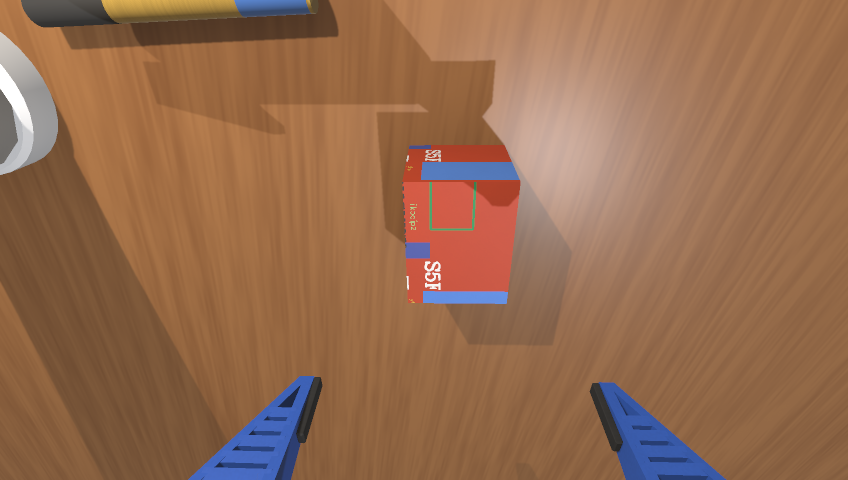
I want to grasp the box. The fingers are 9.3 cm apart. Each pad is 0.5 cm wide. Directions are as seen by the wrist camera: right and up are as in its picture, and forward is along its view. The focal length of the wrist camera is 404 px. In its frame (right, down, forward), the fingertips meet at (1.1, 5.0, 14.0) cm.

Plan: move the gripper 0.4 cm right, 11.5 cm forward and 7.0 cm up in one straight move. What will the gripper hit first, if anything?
Nothing

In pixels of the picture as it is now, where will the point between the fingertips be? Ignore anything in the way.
(447, 208)

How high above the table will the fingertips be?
0.5 cm

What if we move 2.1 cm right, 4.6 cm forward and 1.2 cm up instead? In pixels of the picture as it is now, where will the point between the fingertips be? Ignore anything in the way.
(493, 322)

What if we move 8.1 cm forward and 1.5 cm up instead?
(443, 303)

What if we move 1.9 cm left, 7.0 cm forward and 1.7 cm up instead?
(407, 303)

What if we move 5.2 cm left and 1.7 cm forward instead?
(317, 367)
